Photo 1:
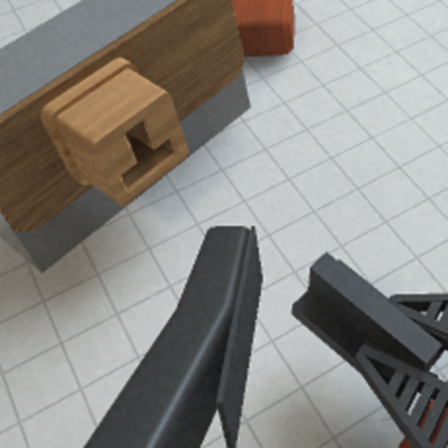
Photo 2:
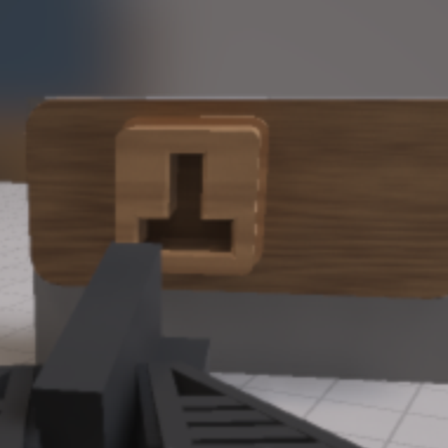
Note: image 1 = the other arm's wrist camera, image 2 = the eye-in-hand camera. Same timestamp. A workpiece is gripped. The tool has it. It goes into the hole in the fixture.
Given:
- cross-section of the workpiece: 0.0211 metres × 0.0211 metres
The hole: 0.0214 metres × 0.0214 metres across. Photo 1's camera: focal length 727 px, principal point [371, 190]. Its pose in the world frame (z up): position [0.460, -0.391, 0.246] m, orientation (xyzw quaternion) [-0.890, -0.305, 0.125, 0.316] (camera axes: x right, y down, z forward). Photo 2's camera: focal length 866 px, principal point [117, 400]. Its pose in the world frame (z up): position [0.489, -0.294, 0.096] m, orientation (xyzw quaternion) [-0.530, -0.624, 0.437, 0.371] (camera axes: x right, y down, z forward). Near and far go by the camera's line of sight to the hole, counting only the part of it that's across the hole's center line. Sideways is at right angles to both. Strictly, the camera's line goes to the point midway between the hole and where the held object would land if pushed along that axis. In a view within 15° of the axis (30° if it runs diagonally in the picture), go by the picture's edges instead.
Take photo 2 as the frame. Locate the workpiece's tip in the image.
[137, 313]
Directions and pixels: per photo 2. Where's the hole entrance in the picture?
[185, 203]
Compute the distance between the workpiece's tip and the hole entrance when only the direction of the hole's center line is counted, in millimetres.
75 mm
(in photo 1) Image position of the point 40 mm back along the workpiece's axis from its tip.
[422, 363]
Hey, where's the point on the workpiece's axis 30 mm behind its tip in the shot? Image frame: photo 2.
[96, 419]
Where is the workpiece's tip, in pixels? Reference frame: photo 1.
[316, 276]
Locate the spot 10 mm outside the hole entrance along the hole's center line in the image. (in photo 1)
[164, 163]
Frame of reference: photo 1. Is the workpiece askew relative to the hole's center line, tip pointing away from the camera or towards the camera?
towards
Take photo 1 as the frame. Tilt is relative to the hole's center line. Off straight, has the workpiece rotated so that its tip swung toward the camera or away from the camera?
Toward the camera
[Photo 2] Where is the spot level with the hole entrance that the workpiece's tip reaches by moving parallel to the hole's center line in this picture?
[184, 231]
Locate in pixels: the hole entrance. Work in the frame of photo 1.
[144, 150]
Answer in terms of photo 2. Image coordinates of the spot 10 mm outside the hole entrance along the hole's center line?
[180, 209]
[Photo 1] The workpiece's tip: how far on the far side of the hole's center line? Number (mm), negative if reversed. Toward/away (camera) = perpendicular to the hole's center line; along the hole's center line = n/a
6
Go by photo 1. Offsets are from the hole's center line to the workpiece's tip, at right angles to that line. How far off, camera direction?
6 mm too far from the camera.
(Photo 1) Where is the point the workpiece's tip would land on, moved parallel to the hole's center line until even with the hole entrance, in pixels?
[150, 162]
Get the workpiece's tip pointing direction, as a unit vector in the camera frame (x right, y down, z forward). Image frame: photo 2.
[0.18, -0.49, 0.85]
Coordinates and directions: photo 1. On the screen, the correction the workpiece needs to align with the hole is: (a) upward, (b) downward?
(a) upward
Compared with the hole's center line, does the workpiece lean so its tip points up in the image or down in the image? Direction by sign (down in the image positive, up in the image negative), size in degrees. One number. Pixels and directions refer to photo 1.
-5.0
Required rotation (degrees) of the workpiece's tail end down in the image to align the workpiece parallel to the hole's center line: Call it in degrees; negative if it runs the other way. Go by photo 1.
-5.0
